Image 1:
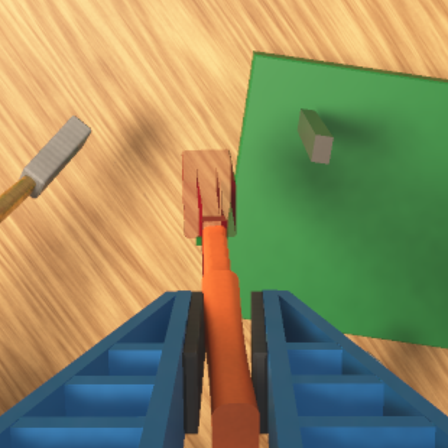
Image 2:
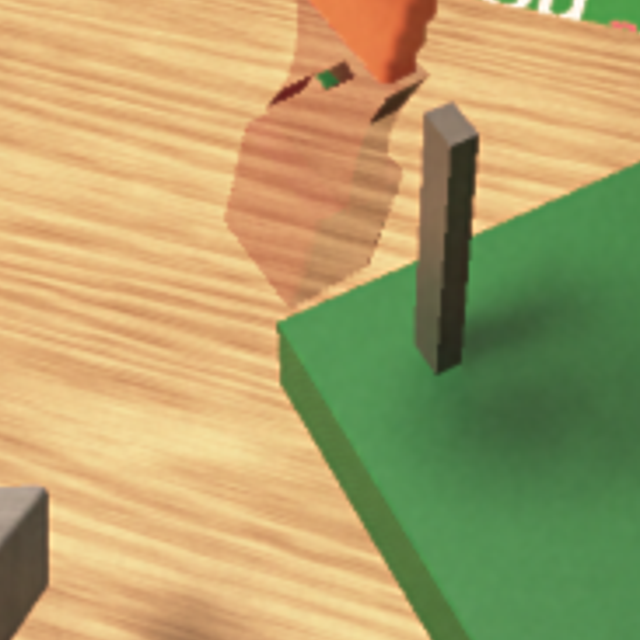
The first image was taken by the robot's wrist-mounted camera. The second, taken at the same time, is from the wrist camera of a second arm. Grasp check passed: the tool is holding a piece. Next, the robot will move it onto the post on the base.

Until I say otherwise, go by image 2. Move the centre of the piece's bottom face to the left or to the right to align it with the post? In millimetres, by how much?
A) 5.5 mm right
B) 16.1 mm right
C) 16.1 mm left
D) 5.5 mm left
B

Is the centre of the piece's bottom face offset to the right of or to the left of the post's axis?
Left

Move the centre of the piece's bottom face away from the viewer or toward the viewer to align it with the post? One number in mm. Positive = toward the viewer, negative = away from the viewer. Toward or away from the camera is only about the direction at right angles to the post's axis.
-19.1

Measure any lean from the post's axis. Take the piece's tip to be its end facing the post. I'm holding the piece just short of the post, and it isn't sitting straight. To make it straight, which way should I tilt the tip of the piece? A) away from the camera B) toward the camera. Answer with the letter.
B

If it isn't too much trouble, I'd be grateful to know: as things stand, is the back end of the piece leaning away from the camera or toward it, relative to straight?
Toward

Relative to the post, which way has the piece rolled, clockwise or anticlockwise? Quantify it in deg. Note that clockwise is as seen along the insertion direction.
Anticlockwise, 9°

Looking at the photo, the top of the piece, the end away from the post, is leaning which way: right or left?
right
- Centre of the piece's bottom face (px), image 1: (206, 175)
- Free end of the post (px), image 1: (322, 149)
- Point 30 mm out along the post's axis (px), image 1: (338, 178)
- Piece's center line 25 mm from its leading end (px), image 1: (212, 231)
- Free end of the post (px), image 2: (451, 123)
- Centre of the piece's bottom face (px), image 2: (296, 242)
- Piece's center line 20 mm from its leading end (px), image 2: (332, 126)
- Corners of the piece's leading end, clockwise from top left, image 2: (220, 219), (302, 177), (371, 265), (289, 312)
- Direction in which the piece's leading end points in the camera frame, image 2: [-0.24, 0.65, 0.72]
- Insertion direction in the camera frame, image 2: [-0.04, 0.75, 0.66]
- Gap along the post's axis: 2.5 mm
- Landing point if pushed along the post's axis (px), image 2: (297, 258)
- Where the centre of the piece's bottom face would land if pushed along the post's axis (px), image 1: (206, 173)
